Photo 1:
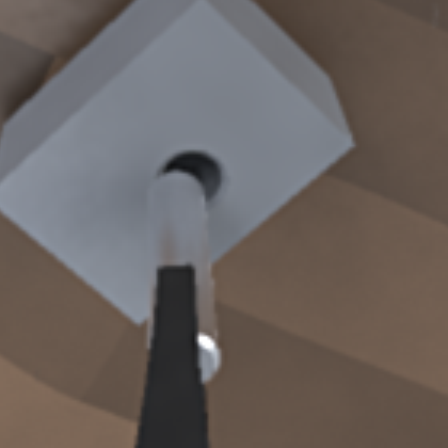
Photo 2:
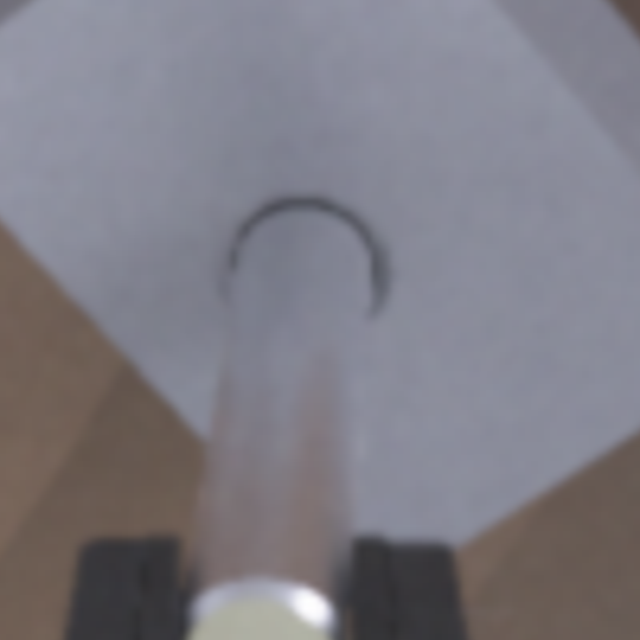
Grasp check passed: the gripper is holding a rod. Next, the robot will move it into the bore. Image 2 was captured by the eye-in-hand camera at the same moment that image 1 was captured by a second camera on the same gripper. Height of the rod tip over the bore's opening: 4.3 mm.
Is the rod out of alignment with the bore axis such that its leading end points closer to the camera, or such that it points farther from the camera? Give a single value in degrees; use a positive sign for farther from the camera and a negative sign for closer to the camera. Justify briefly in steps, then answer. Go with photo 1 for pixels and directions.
If it were straight, the rod would be seen about 30° from end-on
It's seen about 30° from end-on
Its back end leans 30 - 30 = 0°
=> 0

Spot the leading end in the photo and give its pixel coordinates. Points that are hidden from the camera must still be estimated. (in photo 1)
(176, 193)

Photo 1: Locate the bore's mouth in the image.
(192, 182)

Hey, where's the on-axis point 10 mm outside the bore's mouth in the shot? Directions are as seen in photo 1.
(194, 209)

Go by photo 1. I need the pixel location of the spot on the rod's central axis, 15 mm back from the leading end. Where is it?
(178, 238)

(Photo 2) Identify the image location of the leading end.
(304, 262)

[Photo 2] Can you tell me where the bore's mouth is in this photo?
(303, 271)

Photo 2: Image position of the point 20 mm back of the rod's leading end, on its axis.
(288, 403)

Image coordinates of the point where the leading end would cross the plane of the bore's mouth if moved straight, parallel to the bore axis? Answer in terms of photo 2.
(306, 235)

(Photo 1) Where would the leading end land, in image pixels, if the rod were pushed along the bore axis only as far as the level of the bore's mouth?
(175, 182)

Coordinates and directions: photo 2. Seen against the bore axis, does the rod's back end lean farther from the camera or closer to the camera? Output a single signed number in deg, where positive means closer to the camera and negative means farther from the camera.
0
